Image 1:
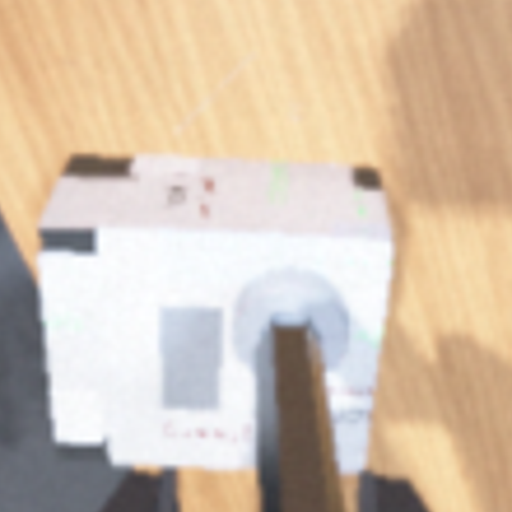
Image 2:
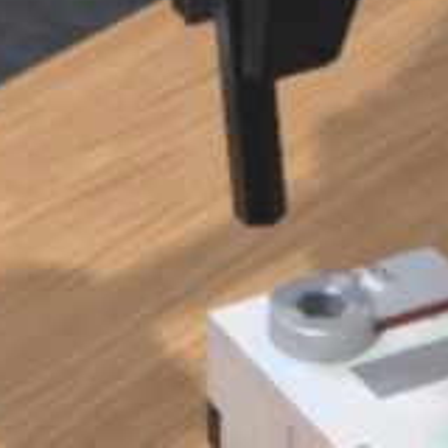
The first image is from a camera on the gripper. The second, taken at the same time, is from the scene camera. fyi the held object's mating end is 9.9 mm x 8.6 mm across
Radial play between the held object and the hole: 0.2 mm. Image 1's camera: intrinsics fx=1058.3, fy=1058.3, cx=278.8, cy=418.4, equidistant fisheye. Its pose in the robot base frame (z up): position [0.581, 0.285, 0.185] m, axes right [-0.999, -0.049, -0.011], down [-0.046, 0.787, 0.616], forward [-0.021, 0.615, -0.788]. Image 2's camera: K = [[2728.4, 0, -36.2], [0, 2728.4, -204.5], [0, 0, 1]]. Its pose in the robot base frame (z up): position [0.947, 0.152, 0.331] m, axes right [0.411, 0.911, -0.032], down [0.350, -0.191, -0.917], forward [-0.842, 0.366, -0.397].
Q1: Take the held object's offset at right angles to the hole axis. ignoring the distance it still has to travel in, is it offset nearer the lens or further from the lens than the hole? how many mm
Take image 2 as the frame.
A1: nearer the lens, 8.1 mm
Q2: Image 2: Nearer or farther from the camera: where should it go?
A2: farther
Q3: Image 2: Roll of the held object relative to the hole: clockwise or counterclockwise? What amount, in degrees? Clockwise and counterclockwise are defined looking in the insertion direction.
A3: counterclockwise, 1.9 degrees
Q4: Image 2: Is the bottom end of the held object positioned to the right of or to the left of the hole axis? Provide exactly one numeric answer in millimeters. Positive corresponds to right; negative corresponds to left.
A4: -11.4
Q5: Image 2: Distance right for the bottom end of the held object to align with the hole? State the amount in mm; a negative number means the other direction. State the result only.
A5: 11.4
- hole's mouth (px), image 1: (290, 338)
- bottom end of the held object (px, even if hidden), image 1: (287, 348)
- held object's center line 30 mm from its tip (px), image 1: (298, 475)
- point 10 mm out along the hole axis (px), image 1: (289, 373)
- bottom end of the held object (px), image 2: (260, 216)
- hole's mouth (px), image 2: (321, 302)
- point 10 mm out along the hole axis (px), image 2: (322, 257)
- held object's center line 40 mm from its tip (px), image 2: (242, 23)
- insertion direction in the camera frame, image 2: [0.03, 0.92, 0.40]
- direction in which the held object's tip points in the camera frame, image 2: [0.12, 0.91, 0.39]
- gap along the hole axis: 23.6 mm
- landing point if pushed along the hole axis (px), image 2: (259, 325)
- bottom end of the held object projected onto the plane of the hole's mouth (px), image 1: (288, 265)
